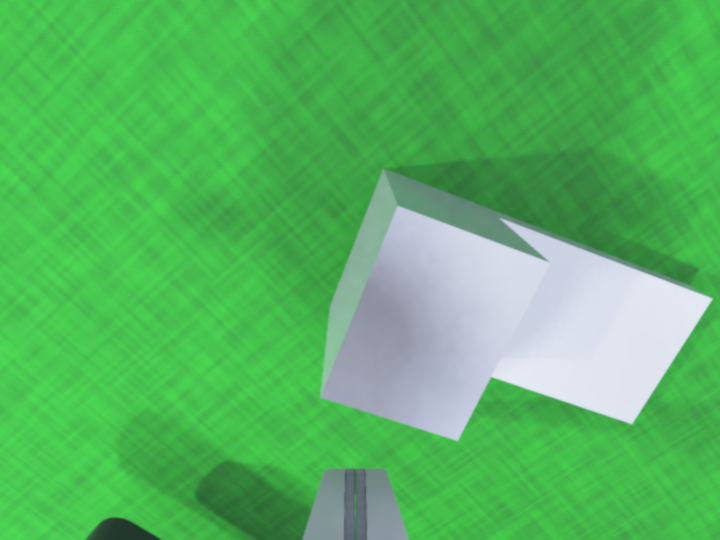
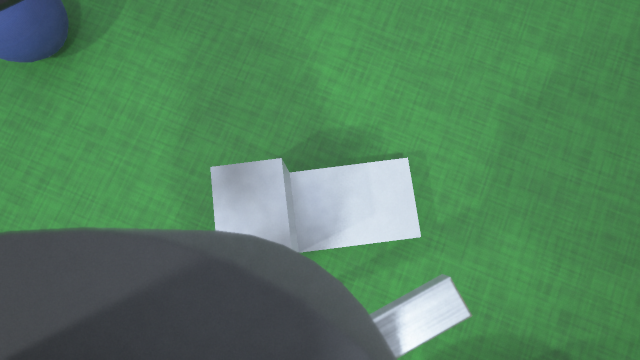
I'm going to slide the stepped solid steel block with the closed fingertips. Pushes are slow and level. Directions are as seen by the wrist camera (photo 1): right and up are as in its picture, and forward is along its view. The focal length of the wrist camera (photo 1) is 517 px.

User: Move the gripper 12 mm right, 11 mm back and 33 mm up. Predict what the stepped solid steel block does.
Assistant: It slides, and turns clockwise by about 10° (seen from above).

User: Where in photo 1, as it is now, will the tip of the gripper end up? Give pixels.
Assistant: [406, 356]

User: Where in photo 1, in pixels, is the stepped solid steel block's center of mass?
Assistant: [469, 300]

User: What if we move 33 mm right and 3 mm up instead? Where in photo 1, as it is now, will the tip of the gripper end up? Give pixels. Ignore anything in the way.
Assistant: [481, 461]

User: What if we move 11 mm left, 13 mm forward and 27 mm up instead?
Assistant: [318, 360]

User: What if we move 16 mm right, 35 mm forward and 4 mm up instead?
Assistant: [404, 418]

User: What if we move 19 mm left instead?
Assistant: [284, 473]
